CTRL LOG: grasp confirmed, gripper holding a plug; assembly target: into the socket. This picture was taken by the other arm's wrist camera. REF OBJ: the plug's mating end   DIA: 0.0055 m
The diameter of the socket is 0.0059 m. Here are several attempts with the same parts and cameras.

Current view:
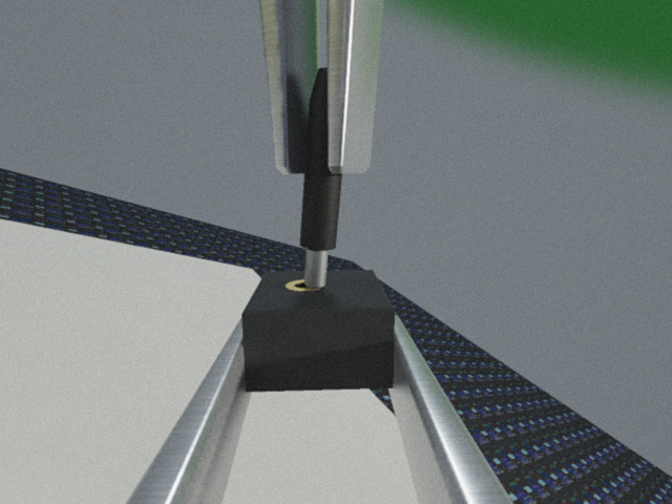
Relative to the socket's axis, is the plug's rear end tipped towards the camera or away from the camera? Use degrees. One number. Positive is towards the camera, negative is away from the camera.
+3

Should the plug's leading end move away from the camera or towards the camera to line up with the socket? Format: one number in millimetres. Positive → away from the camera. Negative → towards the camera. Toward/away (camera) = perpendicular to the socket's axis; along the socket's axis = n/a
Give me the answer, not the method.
+2.7

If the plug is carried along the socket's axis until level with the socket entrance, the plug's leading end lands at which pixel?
[314, 287]

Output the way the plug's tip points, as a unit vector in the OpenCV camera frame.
[-0.09, 0.97, 0.23]

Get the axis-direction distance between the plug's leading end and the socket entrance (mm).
0.4 mm

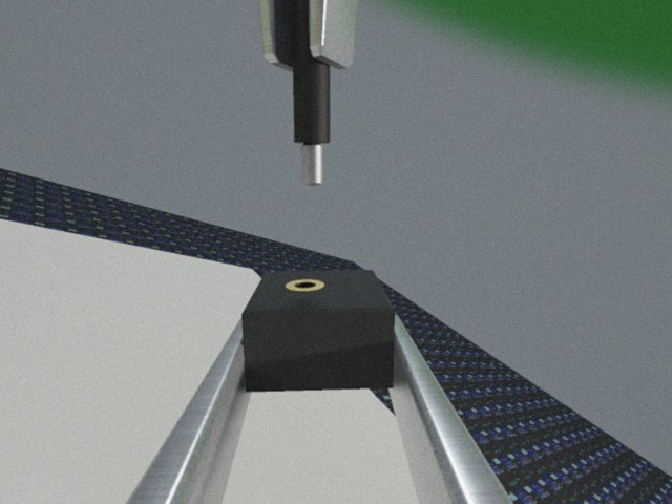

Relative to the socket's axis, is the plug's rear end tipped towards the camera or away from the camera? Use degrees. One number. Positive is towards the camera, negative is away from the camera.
+1

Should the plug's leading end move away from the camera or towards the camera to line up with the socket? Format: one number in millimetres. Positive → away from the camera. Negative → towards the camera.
-3.4

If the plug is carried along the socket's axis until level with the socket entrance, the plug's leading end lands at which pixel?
[314, 281]

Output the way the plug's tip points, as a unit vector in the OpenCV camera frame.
[0.00, 0.98, 0.21]

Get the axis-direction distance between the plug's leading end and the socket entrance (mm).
26.2 mm

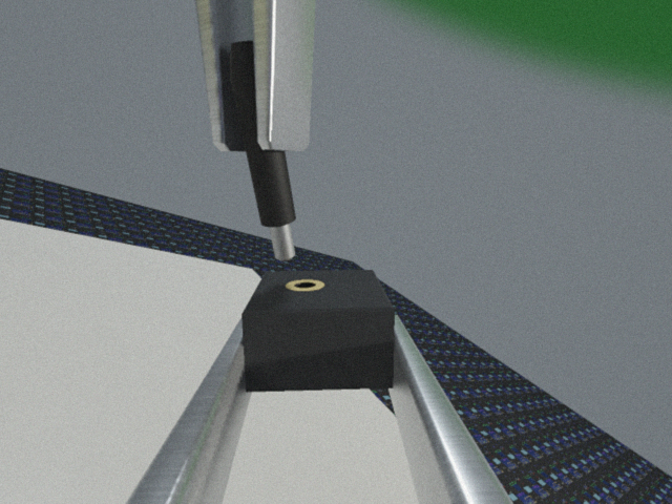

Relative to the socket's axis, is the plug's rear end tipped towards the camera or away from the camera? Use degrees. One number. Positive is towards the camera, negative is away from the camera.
+13

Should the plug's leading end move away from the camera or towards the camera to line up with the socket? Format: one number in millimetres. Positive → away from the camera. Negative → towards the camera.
-3.9

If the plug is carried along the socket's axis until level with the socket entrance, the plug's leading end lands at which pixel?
[286, 282]

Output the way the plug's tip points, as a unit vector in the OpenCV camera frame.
[0.12, 0.90, 0.42]

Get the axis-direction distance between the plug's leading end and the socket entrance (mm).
6.8 mm

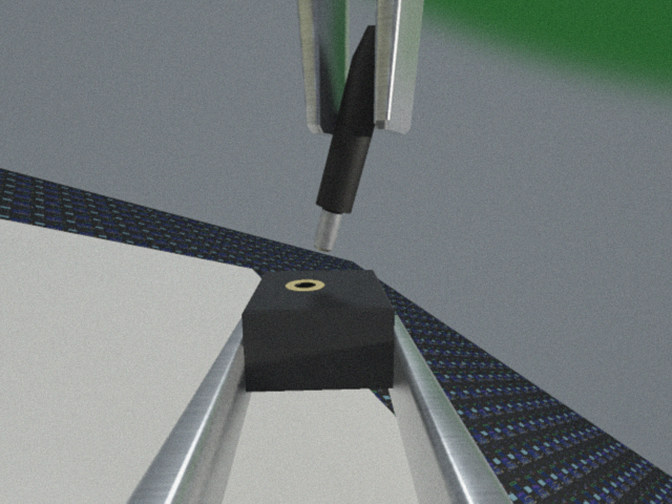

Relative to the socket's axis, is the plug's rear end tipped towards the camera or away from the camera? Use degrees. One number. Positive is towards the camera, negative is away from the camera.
+4

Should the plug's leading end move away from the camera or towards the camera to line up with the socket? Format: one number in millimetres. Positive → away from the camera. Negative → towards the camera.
+2.5

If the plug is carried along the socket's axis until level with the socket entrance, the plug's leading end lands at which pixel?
[323, 287]

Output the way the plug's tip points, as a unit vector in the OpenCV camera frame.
[-0.25, 0.94, 0.24]

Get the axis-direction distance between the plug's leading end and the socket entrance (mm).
10.2 mm

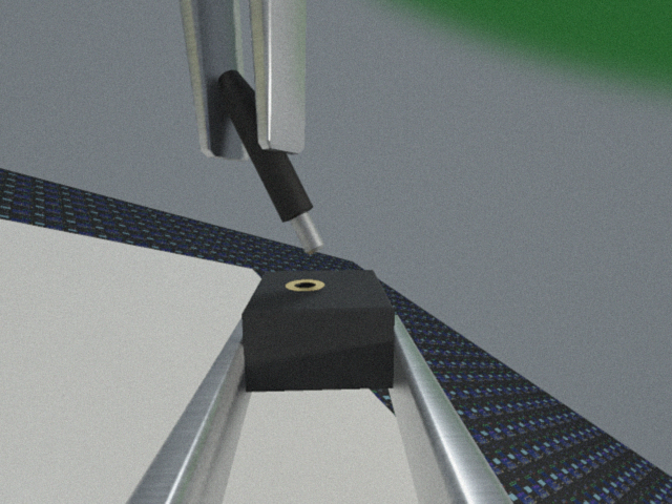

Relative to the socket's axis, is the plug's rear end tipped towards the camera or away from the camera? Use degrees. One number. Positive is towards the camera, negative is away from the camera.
-15

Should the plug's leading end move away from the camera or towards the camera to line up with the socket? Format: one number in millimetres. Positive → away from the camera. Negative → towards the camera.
-0.5

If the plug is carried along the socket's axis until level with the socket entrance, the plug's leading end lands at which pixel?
[317, 284]

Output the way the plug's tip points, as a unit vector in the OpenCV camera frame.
[0.45, 0.89, -0.03]

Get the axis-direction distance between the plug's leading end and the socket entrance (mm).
9.1 mm
